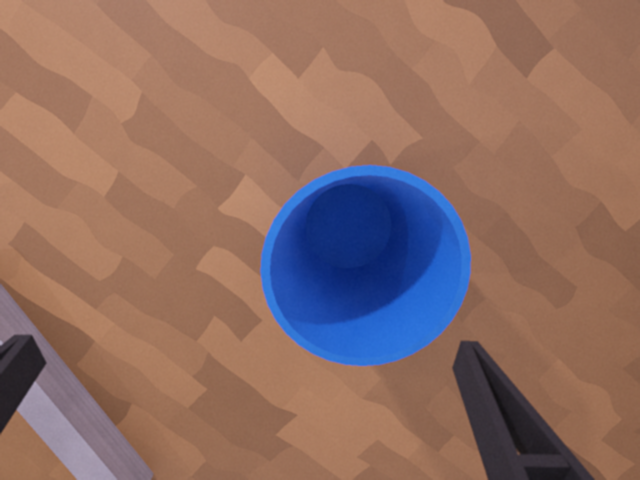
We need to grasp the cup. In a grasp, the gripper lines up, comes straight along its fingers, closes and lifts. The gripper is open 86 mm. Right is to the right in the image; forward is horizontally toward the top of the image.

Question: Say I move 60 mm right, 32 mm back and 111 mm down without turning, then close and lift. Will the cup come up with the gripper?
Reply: No.

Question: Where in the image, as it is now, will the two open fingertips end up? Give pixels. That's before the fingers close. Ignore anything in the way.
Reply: (321, 293) and (494, 296)
